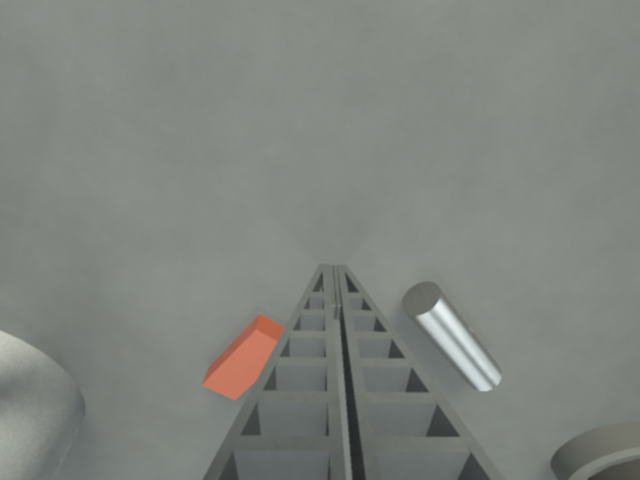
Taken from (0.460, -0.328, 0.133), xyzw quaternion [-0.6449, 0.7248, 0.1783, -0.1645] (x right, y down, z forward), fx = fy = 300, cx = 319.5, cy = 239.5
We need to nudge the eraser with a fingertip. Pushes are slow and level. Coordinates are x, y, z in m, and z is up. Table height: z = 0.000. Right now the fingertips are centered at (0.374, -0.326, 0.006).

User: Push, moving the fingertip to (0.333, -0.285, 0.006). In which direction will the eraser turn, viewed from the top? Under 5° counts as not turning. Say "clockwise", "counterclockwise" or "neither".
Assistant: neither

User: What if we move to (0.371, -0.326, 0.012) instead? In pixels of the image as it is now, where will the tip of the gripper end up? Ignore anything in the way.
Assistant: (333, 282)

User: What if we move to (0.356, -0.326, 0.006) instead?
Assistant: (335, 298)
